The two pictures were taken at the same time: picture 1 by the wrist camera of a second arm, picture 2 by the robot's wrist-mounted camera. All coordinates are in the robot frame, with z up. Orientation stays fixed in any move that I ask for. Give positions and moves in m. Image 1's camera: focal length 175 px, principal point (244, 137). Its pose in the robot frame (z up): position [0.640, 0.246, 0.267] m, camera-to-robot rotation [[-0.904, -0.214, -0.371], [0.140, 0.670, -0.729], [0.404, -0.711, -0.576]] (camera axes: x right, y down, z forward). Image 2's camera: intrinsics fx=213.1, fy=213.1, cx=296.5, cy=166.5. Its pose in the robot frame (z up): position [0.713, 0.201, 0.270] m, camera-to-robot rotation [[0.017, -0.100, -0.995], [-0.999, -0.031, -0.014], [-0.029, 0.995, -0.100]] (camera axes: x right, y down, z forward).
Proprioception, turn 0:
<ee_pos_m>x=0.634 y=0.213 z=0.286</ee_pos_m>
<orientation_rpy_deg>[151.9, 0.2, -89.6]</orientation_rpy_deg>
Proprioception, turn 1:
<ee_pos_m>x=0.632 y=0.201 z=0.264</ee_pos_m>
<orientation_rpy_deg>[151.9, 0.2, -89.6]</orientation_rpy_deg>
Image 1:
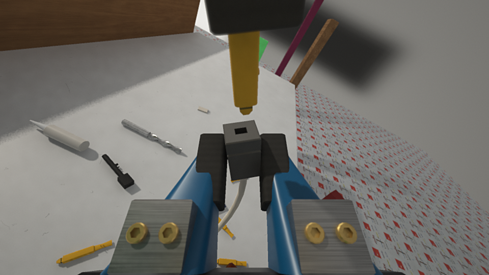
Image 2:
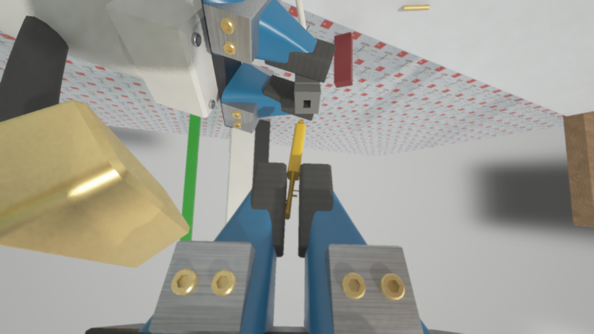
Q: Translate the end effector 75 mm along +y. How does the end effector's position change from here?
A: x=0.000 y=0.075 z=0.000
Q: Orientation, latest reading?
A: [151.9, 0.2, -89.6]
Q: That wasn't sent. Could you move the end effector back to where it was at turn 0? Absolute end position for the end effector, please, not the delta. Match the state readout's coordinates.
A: x=0.634 y=0.213 z=0.286
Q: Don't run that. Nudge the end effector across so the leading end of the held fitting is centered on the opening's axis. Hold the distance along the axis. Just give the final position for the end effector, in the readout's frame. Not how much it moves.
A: x=0.634 y=0.199 z=0.263
